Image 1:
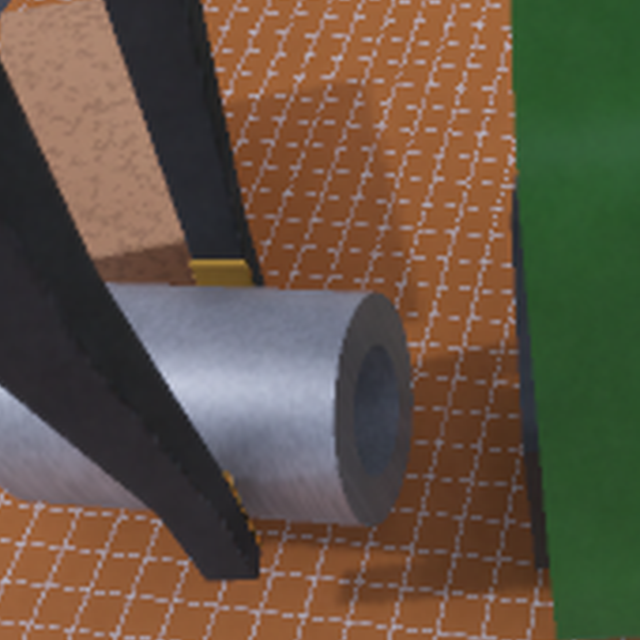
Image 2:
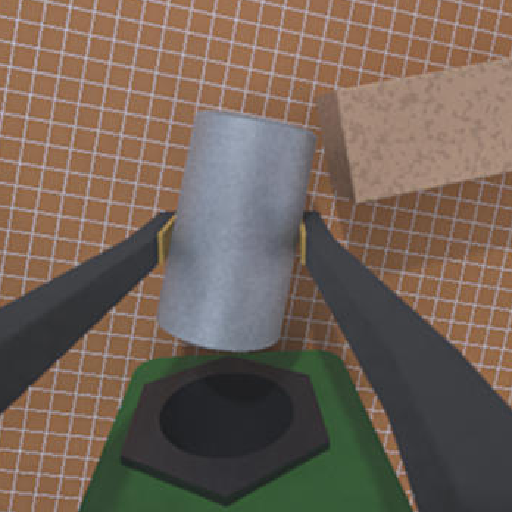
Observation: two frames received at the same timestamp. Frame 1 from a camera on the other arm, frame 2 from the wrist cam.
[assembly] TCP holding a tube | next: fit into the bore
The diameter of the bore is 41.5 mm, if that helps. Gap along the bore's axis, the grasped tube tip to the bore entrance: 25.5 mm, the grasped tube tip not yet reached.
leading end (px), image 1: [377, 411]
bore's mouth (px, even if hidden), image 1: [524, 372]
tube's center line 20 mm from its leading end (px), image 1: [267, 405]
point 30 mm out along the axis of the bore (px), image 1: [346, 381]
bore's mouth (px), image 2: [227, 409]
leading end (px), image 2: [219, 323]
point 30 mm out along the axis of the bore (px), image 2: [227, 315]
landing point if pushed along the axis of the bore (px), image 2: [219, 399]
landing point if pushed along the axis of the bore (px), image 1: [527, 403]
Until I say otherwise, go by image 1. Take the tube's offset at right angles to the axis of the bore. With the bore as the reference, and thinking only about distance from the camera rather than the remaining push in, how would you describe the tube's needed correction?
Closer to the camera
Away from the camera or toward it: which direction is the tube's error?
Away from the camera.
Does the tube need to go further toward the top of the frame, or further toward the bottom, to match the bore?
Further toward the top
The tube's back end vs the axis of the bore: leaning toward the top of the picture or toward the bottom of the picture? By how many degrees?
up, 6°
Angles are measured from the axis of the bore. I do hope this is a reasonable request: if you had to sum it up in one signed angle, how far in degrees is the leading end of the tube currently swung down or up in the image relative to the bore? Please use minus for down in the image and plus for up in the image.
-6°
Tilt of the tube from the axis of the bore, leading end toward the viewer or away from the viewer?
toward
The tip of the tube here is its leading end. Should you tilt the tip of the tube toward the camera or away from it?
away
